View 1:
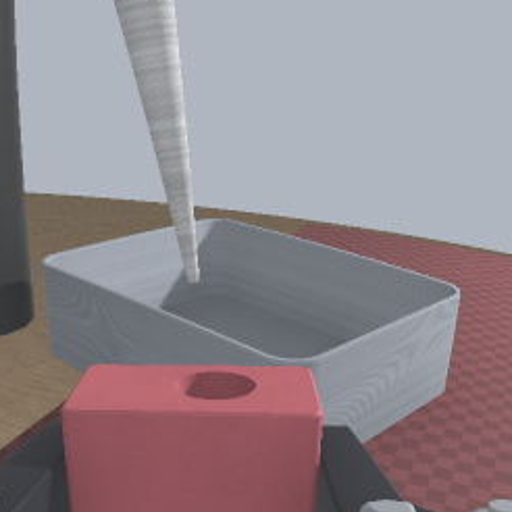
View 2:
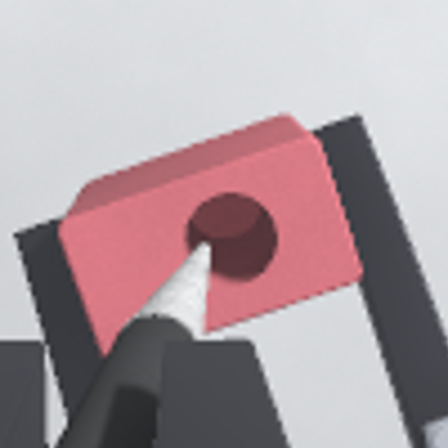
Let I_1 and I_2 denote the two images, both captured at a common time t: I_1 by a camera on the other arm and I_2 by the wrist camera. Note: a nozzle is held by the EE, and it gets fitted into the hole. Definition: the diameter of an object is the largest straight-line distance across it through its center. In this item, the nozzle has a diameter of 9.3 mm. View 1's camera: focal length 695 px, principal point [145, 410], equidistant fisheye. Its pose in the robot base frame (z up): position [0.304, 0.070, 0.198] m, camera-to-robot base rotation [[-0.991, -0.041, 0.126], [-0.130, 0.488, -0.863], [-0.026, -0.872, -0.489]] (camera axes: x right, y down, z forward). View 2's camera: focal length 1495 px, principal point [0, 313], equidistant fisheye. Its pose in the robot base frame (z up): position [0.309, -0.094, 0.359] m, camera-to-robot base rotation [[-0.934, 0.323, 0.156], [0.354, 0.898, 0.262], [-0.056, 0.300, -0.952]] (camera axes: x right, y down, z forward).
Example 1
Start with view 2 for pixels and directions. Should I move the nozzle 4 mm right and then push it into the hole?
No. Swing the nozzle's tail end 6.4° right and 4.8° toward the top of the picture, pivoting on its tip. Then make that move, and slide it straight in.
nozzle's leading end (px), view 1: [193, 281]
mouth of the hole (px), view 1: [215, 384]
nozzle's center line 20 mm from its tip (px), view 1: [173, 161]
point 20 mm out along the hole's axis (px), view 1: [214, 268]
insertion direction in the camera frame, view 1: [0.04, 0.93, 0.38]
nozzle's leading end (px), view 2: [204, 250]
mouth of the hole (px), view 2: [231, 239]
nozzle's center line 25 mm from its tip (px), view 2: [182, 297]
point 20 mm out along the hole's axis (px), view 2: [235, 261]
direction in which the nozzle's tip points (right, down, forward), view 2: [0.23, -0.27, 0.93]
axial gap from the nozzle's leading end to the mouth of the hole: 17 mm
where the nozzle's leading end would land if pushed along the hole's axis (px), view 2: [203, 232]
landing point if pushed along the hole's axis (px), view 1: [195, 379]
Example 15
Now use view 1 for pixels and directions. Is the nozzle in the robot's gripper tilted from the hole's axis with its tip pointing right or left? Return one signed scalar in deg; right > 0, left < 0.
7.8
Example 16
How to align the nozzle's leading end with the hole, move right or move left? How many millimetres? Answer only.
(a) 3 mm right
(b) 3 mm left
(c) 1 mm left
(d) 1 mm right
a
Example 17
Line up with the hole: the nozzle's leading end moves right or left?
right
